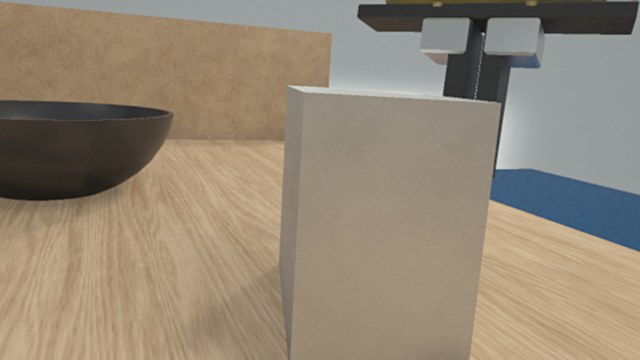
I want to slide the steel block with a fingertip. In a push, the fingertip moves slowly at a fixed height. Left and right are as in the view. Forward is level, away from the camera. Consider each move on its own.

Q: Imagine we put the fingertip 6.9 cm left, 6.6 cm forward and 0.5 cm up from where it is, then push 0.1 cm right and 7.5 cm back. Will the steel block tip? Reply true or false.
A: false

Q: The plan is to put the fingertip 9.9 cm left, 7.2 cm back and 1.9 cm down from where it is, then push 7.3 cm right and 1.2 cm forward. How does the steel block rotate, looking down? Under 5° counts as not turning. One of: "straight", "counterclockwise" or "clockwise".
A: counterclockwise
